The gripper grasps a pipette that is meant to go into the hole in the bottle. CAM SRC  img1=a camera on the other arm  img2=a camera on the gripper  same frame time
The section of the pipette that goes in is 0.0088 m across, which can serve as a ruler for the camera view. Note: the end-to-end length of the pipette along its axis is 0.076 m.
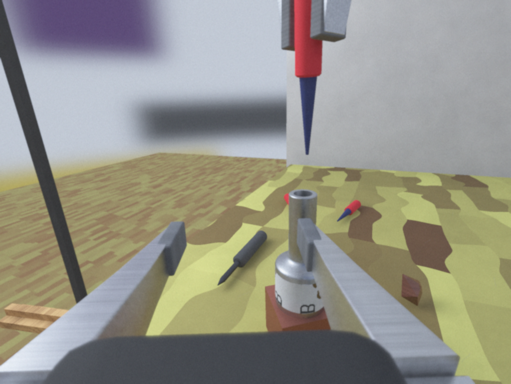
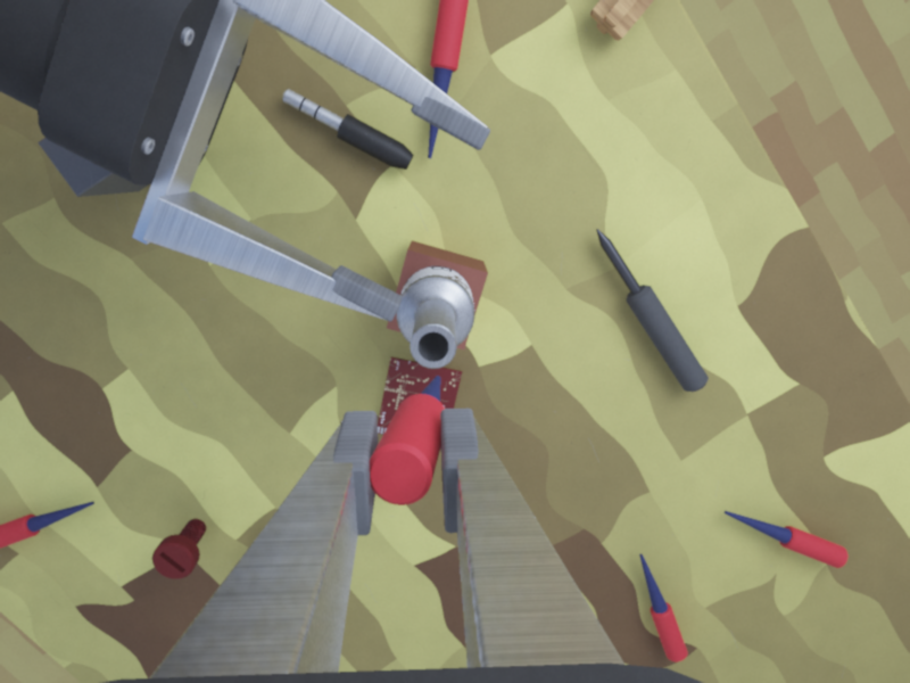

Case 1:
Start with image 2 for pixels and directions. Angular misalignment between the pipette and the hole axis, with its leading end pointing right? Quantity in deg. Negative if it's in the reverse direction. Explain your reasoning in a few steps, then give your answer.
Leading end at (437, 378)
50 mm back along its center line: (416, 431)
If it were straight, that would be at (435, 449)
The difference has a component of 19.3 px left
At about 4.27 px/mm, that's 19.3 / 4.27 = 4.5 mm
Its back end leans asin(4.5 / 50) = 5° that way, so its leading end points right
So: 5
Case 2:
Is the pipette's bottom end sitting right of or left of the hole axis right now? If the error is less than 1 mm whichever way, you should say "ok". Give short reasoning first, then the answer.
Leading end at (437, 378), hole at (433, 346)
Gap along the axis ≈ 21.7 mm
Pushed straight in, it lands at (438, 357)
Its miss has a component of 5.8 px right
Scale that way ≈ 2.88 px/mm
Offset = 5.8 / 2.88 = 2.0 mm
So: right
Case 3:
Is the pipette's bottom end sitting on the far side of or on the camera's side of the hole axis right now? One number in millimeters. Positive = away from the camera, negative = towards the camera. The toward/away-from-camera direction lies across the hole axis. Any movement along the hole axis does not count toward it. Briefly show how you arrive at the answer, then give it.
Image 2: leading end at (437, 378), hole at (433, 346)
Image 1: leading end at (307, 154), hole at (303, 193)
Let g be the gap along the axis, d the offset away from image 2's camera, and s the offset to the right in image 2
s ≈ 2.0 mm
In image 2 it looks 9.7 mm out along the axis: 0.29 g + 0.96 d - 0.02 s = 9.7
In image 1 it looks 21.8 mm out along the axis: 0.95 g + 0.19 d + 0.26 s = 21.8
Solving: g = 21.7 mm, d = 3.6 mm
So: 3.6
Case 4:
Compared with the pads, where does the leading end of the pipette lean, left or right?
right
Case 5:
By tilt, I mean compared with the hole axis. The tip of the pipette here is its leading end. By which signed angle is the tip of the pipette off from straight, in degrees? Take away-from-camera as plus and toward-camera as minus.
+5°
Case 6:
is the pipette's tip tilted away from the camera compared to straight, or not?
yes
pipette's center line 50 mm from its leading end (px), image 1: (308, 53)
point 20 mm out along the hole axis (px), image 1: (303, 158)
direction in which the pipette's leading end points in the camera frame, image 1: [0.07, 0.90, 0.43]
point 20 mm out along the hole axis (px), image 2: (432, 365)
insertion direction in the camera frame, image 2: [0.01, -0.28, 0.96]
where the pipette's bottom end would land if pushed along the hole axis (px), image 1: (306, 191)
